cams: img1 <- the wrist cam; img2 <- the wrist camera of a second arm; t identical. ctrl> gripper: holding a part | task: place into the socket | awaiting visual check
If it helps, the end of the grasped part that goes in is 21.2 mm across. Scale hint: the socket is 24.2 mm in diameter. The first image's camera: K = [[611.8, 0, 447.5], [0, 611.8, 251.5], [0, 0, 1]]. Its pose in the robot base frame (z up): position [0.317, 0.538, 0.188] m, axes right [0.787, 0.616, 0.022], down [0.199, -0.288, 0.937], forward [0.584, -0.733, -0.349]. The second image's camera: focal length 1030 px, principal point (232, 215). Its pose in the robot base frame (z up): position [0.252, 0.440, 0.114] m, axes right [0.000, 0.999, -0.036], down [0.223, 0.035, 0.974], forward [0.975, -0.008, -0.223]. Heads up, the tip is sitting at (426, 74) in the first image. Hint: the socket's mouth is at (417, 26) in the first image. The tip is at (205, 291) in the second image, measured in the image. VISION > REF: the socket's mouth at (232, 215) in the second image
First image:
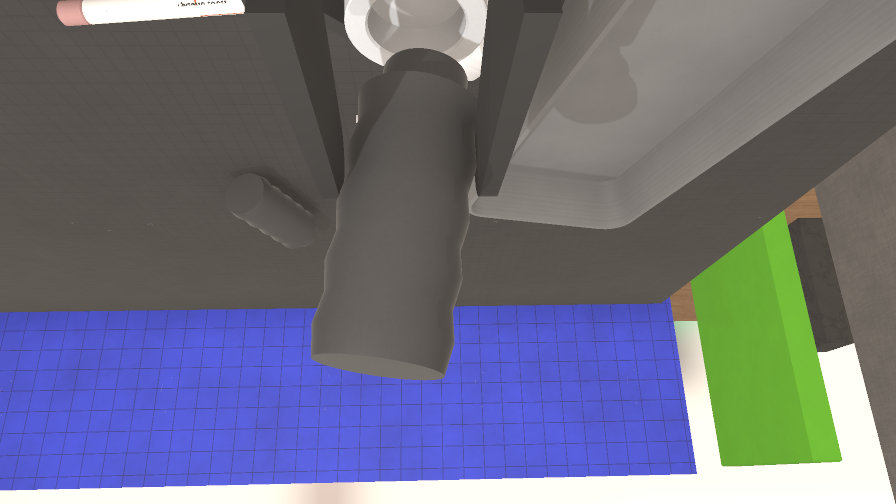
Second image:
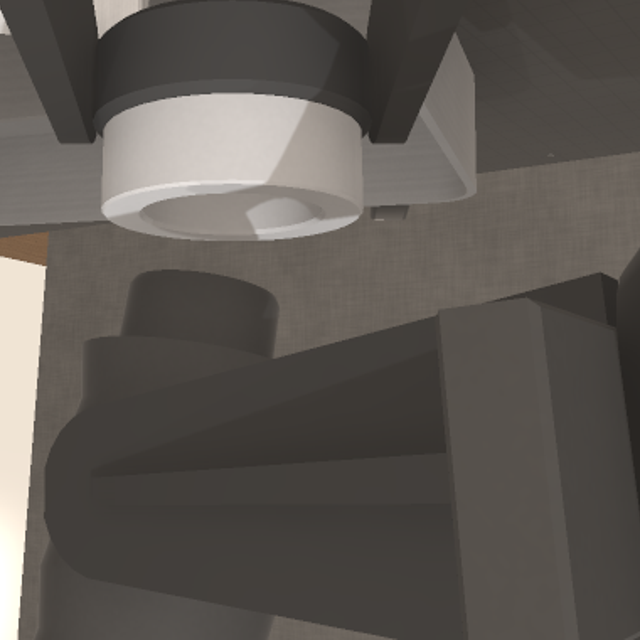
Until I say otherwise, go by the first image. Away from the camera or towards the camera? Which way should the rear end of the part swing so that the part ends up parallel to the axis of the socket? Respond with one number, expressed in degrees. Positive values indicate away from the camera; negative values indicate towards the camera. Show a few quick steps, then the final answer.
If it were straight, the part would be seen about 52° from end-on
It's seen about 55° from end-on
Its rear end leans 55 - 52 = 3° away from the camera, so its tip points towards the camera
=> -3

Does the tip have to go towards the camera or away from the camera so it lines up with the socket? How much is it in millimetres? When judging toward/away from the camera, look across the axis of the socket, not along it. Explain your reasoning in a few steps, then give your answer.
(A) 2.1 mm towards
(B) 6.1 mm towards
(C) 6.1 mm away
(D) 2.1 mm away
The first image: tip at (426, 74), socket at (417, 26)
The second image: tip at (205, 291), socket at (232, 215)
Let g be the gap along the axis, d the offset away from the first image's camera, and s the offset to the right in the first image
s ≈ 1.8 mm
In the first image it looks 11.2 mm out along the axis: 0.74 g + 0.67 d - 0.01 s = 11.2
In the second image it looks -3.8 mm across the axis (right is positive): -0.8 d + 0.6 s = -3.8
Solving: g = 9.6 mm, d = 6.1 mm
=> B

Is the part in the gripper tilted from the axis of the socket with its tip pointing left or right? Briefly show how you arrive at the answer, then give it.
Tip at (426, 74)
50 mm back along its center line: (395, 263)
If it were straight, that would be at (433, 261)
The difference has a component of 38.4 px left
At about 4.54 px/mm, that's 38.4 / 4.54 = 8.5 mm
Its rear end leans asin(8.5 / 50) = 10° that way, so its tip points right
=> right

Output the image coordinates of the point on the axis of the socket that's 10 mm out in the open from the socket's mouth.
(418, 59)

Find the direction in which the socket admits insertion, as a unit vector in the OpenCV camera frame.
[-0.04, -0.93, 0.37]

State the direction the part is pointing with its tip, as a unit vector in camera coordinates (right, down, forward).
[0.13, -0.94, 0.33]

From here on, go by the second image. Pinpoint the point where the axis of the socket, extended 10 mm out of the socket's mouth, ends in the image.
(232, 288)

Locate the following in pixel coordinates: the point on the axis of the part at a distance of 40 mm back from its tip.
(157, 596)

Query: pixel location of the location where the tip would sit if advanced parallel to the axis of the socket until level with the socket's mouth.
(205, 224)

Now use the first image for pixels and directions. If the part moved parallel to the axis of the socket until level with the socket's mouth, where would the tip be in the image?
(425, 43)
